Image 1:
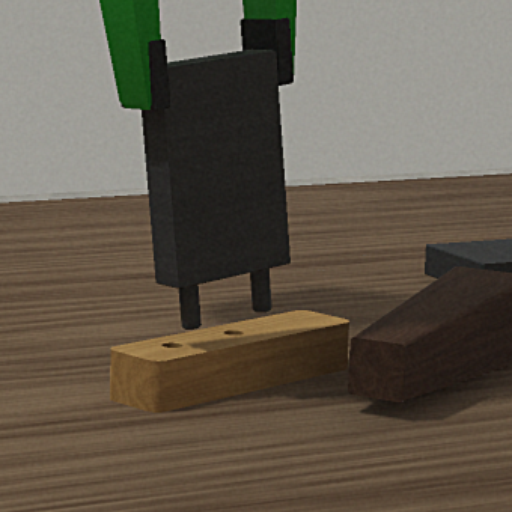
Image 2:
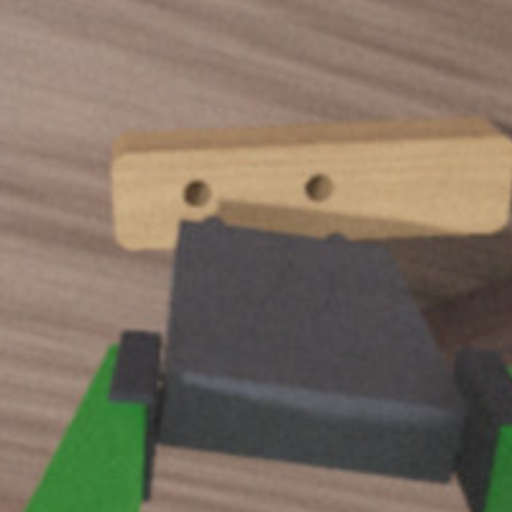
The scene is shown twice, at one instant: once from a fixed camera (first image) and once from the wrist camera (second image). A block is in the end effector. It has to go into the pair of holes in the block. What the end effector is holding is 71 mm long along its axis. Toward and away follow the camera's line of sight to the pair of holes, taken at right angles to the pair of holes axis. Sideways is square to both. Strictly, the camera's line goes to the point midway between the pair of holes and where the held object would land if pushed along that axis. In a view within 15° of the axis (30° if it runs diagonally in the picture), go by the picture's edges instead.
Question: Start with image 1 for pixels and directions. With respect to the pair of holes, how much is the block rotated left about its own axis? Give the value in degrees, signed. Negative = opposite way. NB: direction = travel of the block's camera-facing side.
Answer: 9
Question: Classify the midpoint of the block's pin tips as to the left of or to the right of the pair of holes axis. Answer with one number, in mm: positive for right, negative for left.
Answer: 6.4
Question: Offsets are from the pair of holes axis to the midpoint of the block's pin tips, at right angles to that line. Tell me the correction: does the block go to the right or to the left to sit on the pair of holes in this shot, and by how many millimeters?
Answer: To the left, 6.4 millimeters
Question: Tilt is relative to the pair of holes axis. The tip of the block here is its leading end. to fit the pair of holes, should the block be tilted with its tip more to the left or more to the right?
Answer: left
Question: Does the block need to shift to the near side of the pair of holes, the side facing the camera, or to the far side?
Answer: far
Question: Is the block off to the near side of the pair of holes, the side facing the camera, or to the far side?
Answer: near
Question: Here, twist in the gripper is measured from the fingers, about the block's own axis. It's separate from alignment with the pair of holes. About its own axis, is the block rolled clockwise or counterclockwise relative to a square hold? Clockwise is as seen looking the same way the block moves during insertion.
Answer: clockwise
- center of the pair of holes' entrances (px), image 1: [203, 339]
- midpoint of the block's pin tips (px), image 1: [227, 319]
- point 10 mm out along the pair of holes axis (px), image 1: [204, 303]
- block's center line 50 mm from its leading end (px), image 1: [213, 137]
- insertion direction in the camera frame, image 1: [-0.02, 0.98, 0.22]
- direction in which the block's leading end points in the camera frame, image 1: [0.09, 0.97, 0.22]
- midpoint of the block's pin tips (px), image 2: [273, 235]
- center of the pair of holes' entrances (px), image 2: [258, 191]
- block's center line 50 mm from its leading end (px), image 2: [295, 352]
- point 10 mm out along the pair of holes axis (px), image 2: [265, 210]
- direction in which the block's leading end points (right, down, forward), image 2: [0.05, -0.36, 0.93]
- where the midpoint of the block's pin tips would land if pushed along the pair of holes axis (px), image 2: [268, 222]
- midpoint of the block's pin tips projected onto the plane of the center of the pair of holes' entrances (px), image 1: [226, 342]
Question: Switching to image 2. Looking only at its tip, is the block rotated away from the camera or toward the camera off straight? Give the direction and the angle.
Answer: Away from the camera, 5°
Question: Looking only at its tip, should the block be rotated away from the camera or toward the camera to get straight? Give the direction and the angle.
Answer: Toward the camera, 5°
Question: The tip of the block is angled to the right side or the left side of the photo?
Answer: It is angled to the right side.
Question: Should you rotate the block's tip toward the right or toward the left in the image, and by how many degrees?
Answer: Toward the left, 3°
